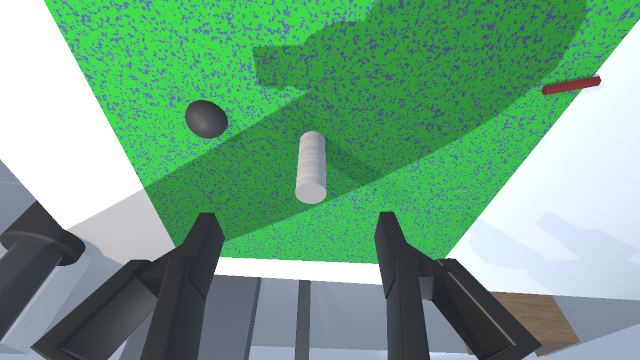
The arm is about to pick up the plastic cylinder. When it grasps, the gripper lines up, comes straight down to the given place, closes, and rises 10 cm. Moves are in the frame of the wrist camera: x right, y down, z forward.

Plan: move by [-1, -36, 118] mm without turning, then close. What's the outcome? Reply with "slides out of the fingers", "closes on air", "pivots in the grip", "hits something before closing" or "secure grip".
secure grip
